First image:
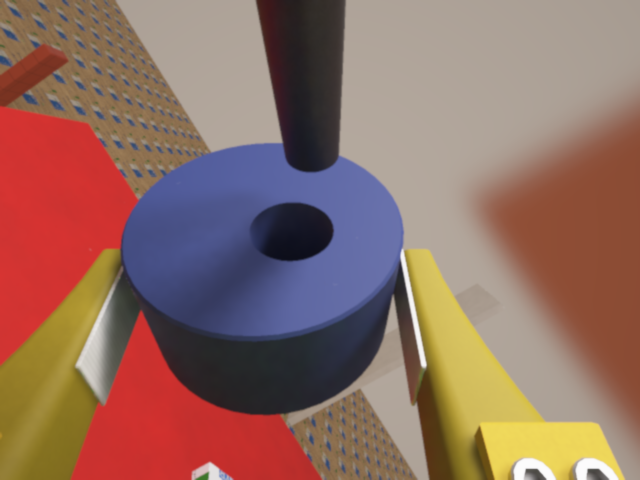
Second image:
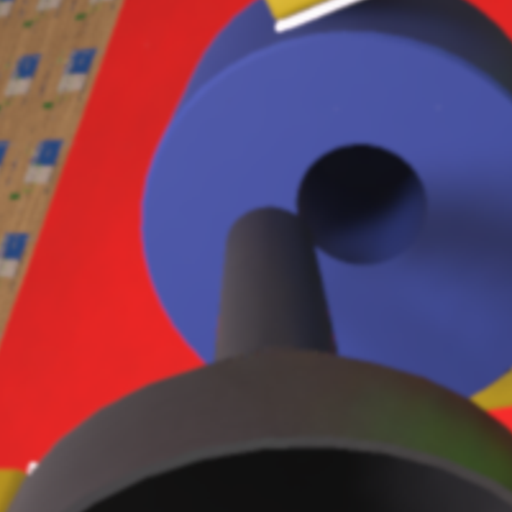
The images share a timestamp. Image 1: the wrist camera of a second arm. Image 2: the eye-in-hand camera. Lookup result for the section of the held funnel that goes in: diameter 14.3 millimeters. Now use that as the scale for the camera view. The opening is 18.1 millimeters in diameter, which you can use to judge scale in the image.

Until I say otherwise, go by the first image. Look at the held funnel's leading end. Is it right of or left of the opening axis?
right
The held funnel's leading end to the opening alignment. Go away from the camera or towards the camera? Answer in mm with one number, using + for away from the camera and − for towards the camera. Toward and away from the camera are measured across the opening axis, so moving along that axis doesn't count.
-10.3
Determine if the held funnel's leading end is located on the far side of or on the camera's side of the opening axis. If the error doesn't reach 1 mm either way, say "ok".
far side
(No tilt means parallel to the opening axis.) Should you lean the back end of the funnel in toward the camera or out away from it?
away
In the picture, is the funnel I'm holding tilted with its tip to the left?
No
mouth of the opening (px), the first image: (291, 229)
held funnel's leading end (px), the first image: (312, 153)
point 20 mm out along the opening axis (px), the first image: (287, 151)
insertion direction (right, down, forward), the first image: [-0.01, 0.70, 0.71]
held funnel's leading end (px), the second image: (270, 247)
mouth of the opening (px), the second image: (361, 206)
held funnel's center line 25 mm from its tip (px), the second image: (276, 349)
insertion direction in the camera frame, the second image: [0.01, -0.59, 0.81]
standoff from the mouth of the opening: 12.3 mm
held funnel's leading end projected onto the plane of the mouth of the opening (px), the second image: (279, 206)
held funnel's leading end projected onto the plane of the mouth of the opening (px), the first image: (312, 198)
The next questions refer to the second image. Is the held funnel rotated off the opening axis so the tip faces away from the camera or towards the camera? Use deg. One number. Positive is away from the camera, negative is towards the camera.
1
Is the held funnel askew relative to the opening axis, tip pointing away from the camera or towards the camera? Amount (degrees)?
1° away
